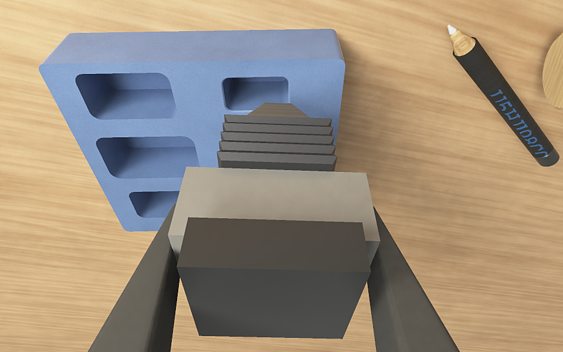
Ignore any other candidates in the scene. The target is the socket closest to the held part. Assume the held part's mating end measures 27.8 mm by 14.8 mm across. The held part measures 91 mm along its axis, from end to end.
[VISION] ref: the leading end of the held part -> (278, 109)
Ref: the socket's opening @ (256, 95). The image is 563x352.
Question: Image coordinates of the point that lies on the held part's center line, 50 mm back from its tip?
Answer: (275, 194)
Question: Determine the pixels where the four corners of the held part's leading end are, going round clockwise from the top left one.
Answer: (263, 102), (292, 103), (291, 115), (263, 114)
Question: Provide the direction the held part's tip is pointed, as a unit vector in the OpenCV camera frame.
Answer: [0.00, -0.72, 0.69]
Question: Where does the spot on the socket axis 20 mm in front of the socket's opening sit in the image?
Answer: (254, 119)
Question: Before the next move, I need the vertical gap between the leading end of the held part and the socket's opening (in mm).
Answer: 19.9 mm
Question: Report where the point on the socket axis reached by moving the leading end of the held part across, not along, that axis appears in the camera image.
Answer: (254, 119)
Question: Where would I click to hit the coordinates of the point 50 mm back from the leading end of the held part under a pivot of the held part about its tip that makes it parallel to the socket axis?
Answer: (278, 193)
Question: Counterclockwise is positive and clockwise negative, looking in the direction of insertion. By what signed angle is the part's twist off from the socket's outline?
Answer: -3°
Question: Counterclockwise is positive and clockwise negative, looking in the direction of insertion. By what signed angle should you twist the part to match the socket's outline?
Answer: +3°
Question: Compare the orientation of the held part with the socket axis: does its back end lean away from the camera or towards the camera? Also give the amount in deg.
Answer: Away, 1°
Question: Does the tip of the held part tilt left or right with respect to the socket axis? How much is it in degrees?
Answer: Right, 1°
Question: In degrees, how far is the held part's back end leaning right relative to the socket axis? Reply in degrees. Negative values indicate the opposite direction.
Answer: -1
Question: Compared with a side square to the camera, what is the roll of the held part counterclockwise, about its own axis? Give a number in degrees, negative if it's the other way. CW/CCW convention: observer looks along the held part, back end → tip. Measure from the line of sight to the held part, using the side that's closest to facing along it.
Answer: -1
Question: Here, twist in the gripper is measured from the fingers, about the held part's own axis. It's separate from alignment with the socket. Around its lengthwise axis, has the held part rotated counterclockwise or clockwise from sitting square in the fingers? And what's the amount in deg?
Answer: 0°
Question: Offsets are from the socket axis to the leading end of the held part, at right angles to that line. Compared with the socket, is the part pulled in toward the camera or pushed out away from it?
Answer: Pulled in
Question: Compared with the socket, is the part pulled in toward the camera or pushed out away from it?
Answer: Pulled in
